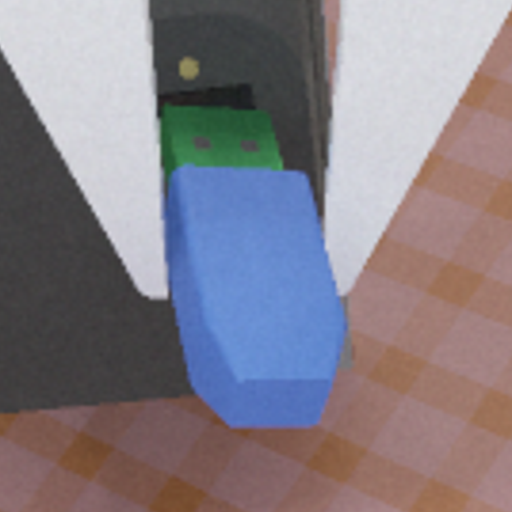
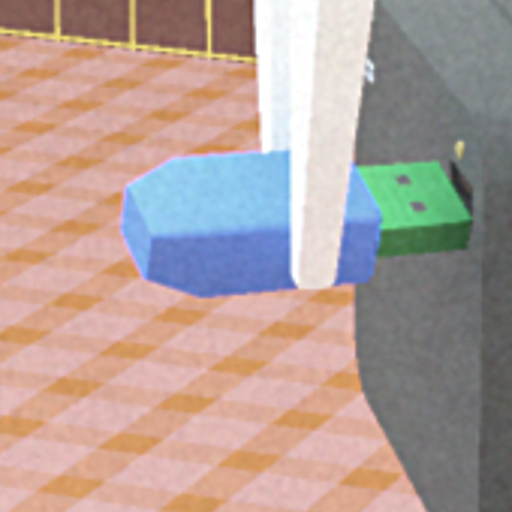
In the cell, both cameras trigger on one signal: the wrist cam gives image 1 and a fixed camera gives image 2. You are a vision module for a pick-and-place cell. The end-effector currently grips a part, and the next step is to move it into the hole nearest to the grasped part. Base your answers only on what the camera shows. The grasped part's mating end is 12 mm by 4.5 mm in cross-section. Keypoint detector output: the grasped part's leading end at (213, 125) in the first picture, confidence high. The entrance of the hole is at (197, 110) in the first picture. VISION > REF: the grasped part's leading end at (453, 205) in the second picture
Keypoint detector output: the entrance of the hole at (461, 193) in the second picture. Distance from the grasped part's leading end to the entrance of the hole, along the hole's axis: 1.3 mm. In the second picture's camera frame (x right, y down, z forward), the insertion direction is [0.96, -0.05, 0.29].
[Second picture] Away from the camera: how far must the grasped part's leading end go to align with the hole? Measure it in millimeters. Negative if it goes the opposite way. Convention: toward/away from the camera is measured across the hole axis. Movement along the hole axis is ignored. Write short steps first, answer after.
The second picture: tip at (453, 205), hole at (461, 193)
The first picture: tip at (213, 125), hole at (197, 110)
Let g be the gap along the axis, d the offset away from the second picture's camera, and s the offset downward in the second picture
s ≈ 1.3 mm
In the second picture it looks 1.0 mm out along the axis: 0.98 g + 0.2 d = 1.0
In the first picture it looks 1.7 mm across the axis (right is positive): -0.89 d + 0.46 s = 1.7
Solving: g = 1.3 mm, d = -1.2 mm
Final answer: 1.2
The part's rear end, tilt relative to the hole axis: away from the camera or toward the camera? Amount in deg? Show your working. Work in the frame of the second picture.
If it were straight, the part would be seen about 79° from end-on
It's seen about 68° from end-on
Its rear end leans 79 - 68 = 11° toward the camera, so its tip points away from the camera
Final answer: toward, 11 deg
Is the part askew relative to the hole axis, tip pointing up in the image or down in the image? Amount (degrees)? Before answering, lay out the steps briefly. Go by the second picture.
Tip at (453, 205)
30 mm back along its center line: (208, 226)
If it were straight, that would be at (196, 215)
The difference has a component of 10.9 px down in the image
At about 8.75 px/mm, that's 10.9 / 8.75 = 1.2 mm
Its rear end leans asin(1.2 / 30) = 2° that way, so its tip points up in the image
Final answer: up, 2 deg
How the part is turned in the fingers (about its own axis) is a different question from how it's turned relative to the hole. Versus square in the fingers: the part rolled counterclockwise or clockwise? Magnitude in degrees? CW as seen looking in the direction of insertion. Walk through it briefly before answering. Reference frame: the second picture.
Across its tip, its midline runs from (450, 220) to (456, 189)
Square in the fingers, that would run from (451, 222) to (454, 187)
So it's rolled about 12° clockwise
Final answer: clockwise, 12 deg
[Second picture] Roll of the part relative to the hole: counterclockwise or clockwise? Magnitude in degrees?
clockwise, 20 deg
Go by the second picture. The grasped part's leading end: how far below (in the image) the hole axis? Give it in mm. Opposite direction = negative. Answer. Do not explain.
1.3
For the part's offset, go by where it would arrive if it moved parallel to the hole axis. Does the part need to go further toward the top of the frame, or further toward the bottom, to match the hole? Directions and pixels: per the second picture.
Further toward the top
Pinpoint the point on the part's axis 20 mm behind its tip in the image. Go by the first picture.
(245, 263)
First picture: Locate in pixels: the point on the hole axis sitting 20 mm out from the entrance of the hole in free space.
(195, 256)
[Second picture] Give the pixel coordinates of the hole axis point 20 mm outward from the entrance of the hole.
(292, 200)
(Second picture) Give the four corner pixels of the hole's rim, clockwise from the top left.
(450, 158), (472, 187), (472, 230), (449, 199)
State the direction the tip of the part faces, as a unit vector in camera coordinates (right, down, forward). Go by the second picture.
[0.88, -0.10, 0.46]
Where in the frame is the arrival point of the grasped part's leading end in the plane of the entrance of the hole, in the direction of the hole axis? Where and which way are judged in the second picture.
(463, 204)
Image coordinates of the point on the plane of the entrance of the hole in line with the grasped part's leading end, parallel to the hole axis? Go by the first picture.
(213, 116)
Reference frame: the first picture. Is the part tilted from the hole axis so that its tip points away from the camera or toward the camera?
away
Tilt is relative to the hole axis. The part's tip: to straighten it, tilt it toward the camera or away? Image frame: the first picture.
Toward, by 3°.
